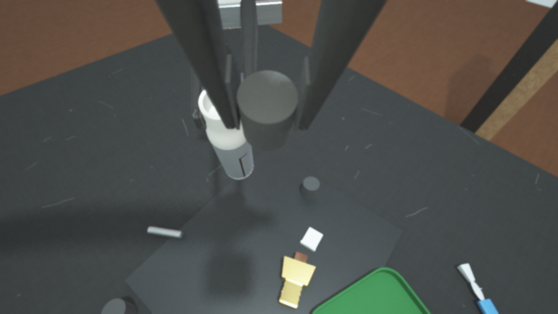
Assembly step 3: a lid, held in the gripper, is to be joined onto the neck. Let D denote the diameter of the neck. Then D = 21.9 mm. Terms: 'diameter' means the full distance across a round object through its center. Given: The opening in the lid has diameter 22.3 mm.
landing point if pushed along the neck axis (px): [266, 129]
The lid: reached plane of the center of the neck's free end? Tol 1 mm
yes
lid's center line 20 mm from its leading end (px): [267, 109]
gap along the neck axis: 0.2 mm
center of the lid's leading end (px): [266, 128]
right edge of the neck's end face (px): [238, 98]
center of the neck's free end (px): [219, 100]
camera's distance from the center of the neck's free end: 14.8 cm
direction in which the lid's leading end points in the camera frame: [-0.05, 0.32, 0.94]
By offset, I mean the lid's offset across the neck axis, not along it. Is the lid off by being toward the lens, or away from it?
Toward the lens, 20.4 mm.
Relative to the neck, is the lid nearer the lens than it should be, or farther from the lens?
Nearer
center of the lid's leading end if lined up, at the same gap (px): [219, 100]
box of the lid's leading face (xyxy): [243, 107, 290, 151]
